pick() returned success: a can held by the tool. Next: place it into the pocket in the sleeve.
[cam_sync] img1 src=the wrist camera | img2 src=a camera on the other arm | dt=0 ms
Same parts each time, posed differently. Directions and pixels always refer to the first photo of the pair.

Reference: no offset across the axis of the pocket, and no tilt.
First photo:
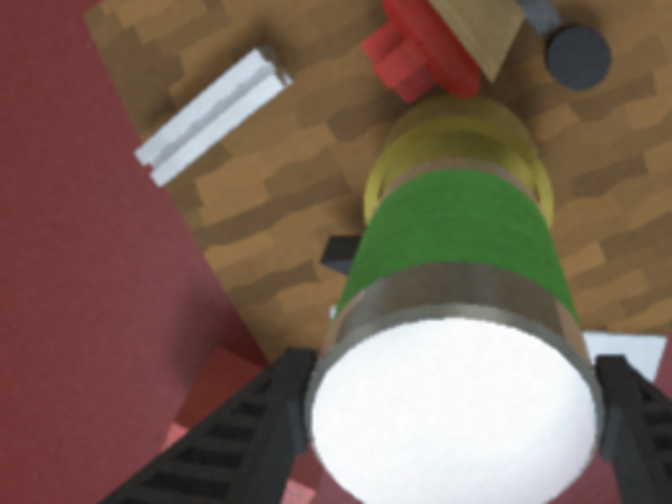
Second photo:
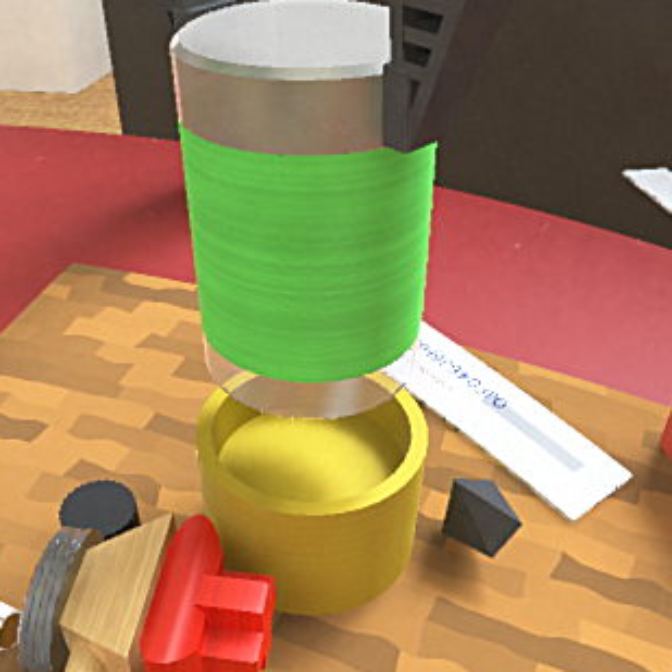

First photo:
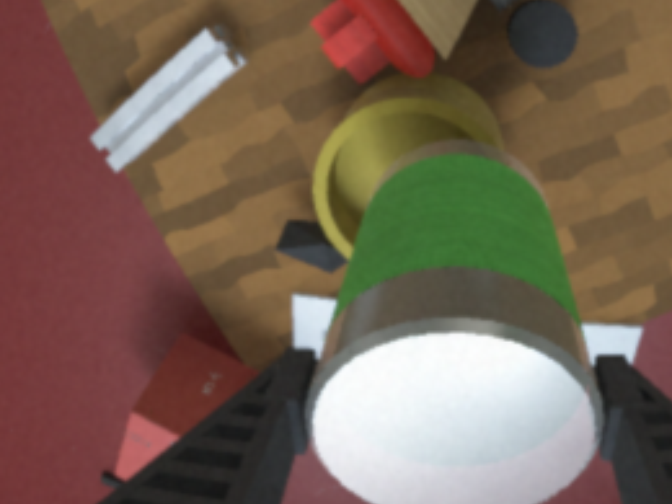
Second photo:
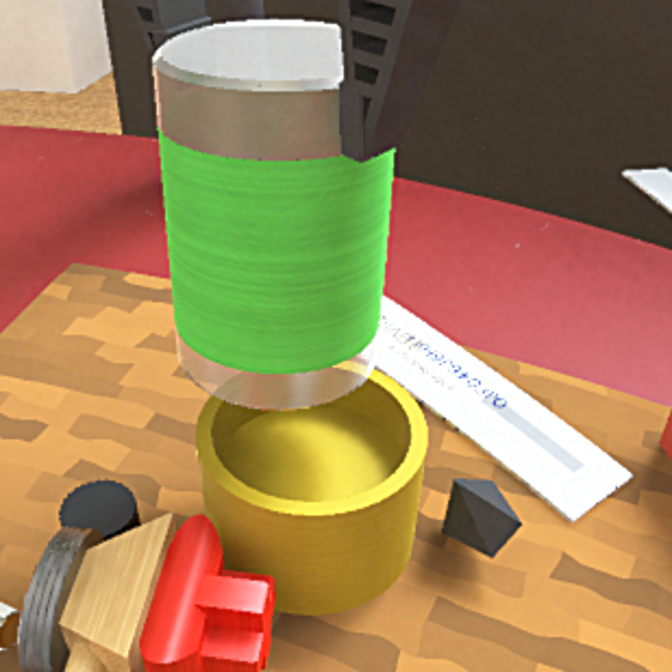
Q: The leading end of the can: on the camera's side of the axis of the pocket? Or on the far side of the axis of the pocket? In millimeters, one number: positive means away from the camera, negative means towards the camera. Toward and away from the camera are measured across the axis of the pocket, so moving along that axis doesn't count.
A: 0.1

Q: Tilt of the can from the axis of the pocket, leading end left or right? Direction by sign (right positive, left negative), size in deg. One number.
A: -0.4

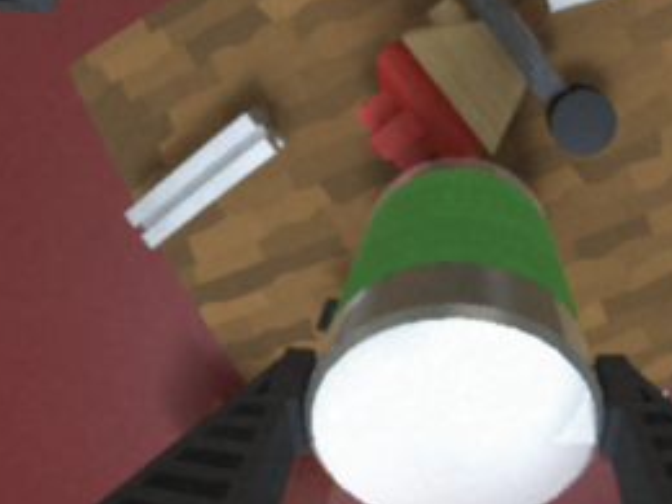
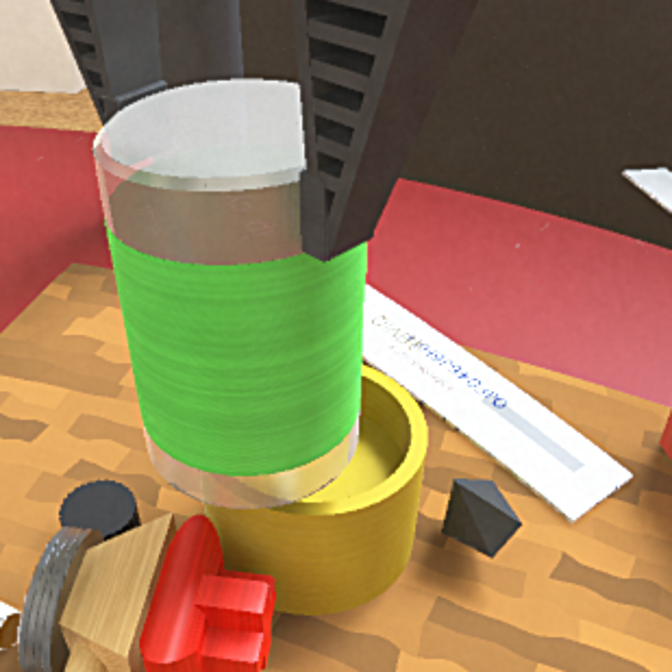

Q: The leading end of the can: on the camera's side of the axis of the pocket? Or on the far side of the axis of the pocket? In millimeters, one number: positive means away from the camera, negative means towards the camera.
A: -23.8

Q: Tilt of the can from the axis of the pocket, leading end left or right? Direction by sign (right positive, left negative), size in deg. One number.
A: 0.0
